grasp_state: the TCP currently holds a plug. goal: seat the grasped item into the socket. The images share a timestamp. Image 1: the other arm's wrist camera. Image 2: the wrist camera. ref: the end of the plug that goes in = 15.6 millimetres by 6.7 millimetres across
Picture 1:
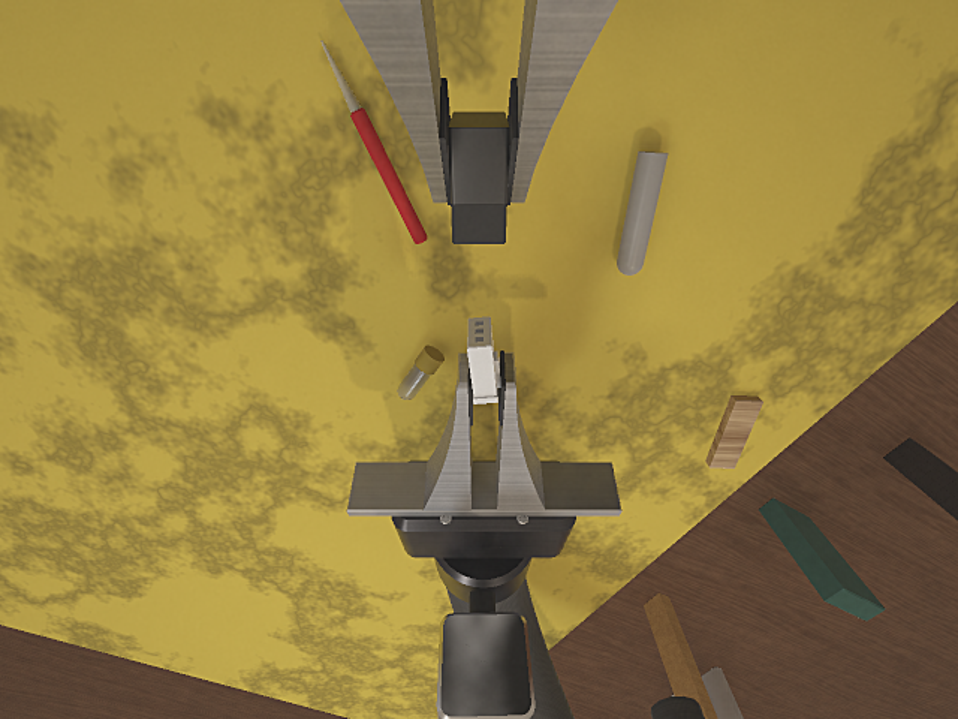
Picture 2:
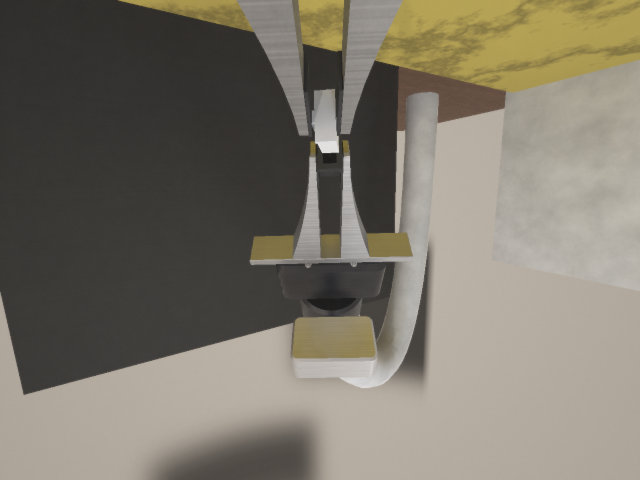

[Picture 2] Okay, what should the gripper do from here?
Tilt the plug's rear end 6° right, pivoting on its leading end. Move the plug 2 mm up in the image. Then push it straight in.
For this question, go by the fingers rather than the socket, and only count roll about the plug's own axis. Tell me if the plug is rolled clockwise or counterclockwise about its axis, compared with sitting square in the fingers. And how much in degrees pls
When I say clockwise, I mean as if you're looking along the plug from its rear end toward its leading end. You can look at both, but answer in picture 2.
0°
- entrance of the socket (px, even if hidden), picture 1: x=479, y=227
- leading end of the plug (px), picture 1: x=479, y=331
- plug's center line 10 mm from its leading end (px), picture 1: x=482, y=359
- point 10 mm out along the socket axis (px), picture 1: x=479, y=265
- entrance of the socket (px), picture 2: x=329, y=147
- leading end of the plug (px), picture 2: x=330, y=133
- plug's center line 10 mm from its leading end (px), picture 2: x=327, y=125
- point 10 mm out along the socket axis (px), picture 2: x=329, y=141
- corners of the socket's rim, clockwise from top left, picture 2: x=322, y=131, x=336, y=130, x=336, y=163, x=322, y=163
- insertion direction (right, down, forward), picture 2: [0.02, -0.05, 1.00]
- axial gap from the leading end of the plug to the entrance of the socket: 29 mm
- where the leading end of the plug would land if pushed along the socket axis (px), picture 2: x=329, y=151
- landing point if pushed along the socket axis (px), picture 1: x=479, y=230
